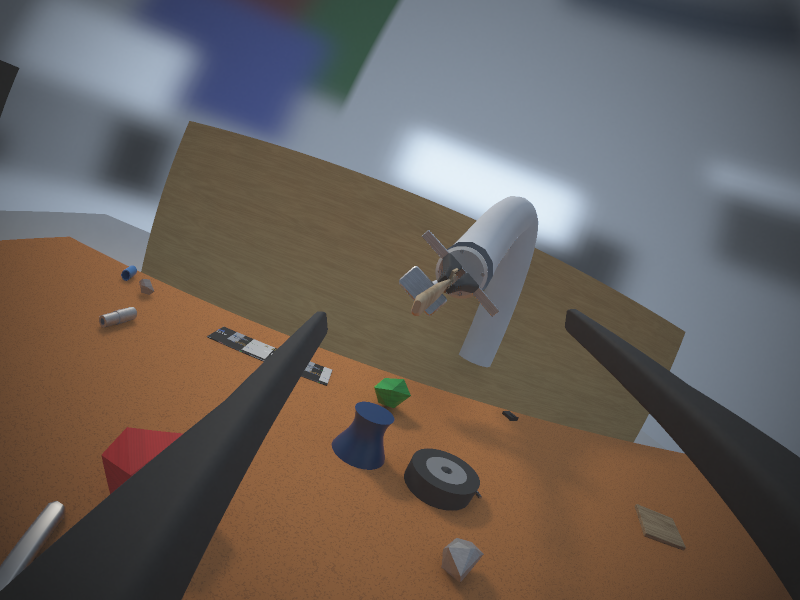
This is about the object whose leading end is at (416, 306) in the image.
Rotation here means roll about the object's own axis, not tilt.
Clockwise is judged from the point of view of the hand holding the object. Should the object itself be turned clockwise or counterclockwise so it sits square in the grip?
Counterclockwise
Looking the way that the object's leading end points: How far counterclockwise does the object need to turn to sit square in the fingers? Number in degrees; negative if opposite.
27
